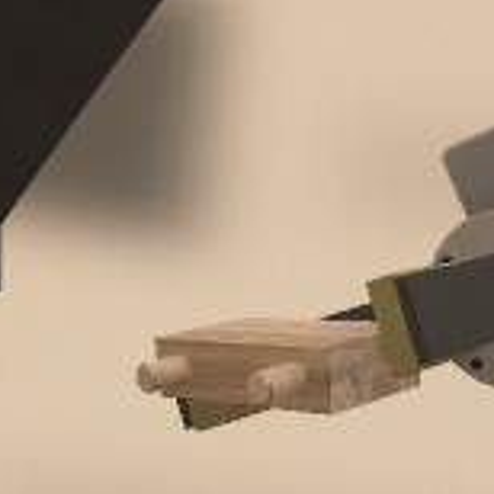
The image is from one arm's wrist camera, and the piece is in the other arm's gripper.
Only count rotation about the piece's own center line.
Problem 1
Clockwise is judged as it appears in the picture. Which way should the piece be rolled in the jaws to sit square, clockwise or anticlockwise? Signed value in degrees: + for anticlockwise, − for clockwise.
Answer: 15.7
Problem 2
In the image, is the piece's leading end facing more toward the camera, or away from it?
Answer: Toward
